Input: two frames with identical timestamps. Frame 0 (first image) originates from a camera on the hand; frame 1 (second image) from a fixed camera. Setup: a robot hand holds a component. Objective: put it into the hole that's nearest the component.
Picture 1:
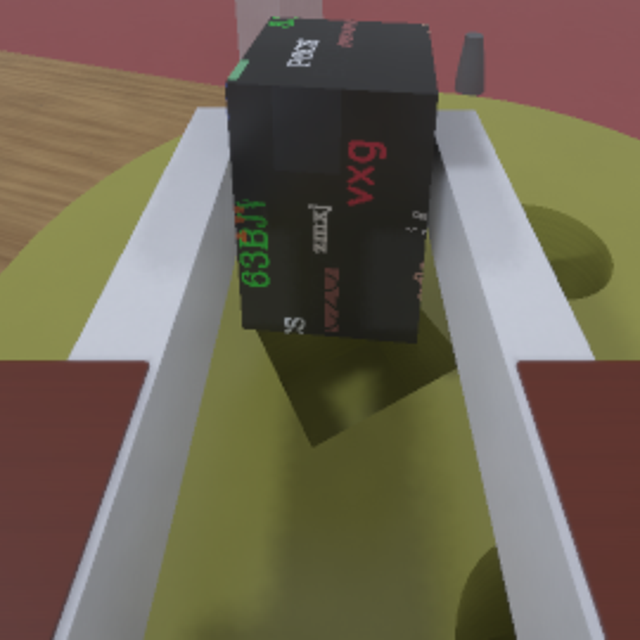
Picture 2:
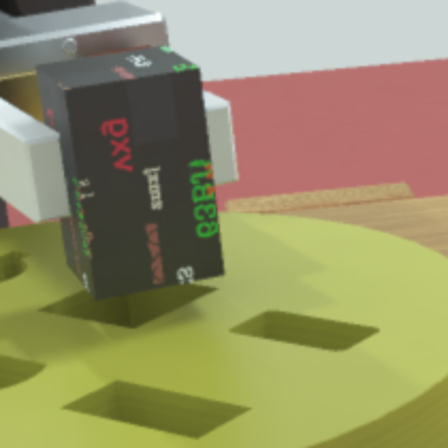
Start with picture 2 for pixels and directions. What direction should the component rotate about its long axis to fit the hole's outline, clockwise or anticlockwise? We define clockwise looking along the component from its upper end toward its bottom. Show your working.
Across its bottom, its midline runs from x=81, y=282 to x=206, y=258
Matched to the hole, that would run from x=100, y=290 to x=186, y=251
So it's rolled about 34° clockwise
=> Anticlockwise
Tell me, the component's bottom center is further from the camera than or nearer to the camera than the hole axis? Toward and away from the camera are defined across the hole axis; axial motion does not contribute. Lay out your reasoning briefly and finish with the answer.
Picture 2: bottom at x=144, y=270, hole at x=128, y=299
Picture 1: bottom at x=337, y=271, hole at x=350, y=334
Let g be the gap along the axis, d the offset away from picture 2's camera, and s the offset to the right in picture 2
s ≈ 5.7 mm
In picture 2 it looks 7.8 mm out along the axis: 0.95 g + 0.31 d = 7.8
In picture 1 it looks 13.8 mm out along the axis: 0.66 g - 0.72 d + 0.21 s = 13.8
Solving: g = 10.7 mm, d = -7.7 mm
=> Nearer
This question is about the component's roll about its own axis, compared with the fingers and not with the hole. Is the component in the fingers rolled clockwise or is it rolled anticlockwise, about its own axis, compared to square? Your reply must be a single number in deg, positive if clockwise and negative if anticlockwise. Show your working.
Across its bottom, its midline runs from x=81, y=282 to x=206, y=258
Square in the fingers, that would run from x=82, y=284 to x=204, y=256
So it's rolled about 6° clockwise
=> +6
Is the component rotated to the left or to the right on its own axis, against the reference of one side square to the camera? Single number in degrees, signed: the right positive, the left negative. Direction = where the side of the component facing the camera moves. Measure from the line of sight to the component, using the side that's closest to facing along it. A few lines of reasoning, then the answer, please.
Across its bottom, its midline runs from x=81, y=282 to x=206, y=258
Square to the camera, that would run from x=79, y=278 to x=209, y=262
So it's rolled about 12° to the right
=> +12
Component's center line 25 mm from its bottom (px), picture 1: x=339, y=187
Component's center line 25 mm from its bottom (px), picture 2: x=132, y=186
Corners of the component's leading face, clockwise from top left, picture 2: x=66, y=265, x=189, y=242, x=225, y=275, x=96, y=300
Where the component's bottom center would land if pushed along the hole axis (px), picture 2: x=148, y=305
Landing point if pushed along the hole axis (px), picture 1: x=337, y=304
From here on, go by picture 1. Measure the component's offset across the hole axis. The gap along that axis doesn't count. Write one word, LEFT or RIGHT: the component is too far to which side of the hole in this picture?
LEFT
